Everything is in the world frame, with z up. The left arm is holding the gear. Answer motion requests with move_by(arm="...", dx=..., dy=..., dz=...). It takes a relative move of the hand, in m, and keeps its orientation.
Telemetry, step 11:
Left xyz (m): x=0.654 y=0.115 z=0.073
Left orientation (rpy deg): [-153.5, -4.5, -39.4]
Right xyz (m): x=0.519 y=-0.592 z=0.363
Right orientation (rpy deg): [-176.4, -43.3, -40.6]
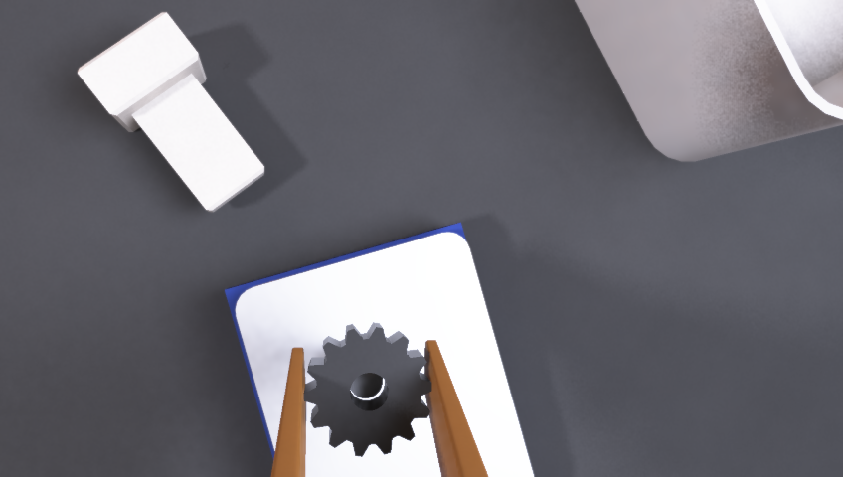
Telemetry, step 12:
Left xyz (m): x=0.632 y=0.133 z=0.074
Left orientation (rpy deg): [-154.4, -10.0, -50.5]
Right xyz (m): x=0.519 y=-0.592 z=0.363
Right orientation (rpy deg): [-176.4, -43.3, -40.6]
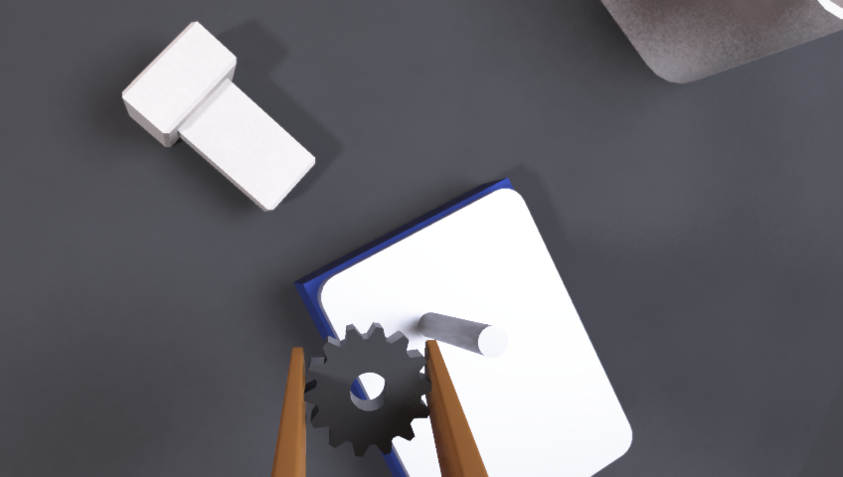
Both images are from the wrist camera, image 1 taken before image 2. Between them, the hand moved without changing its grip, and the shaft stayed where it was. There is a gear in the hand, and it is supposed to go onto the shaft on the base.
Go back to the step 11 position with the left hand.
move_by(arm="left", dx=0.022, dy=-0.018, dz=-0.001)
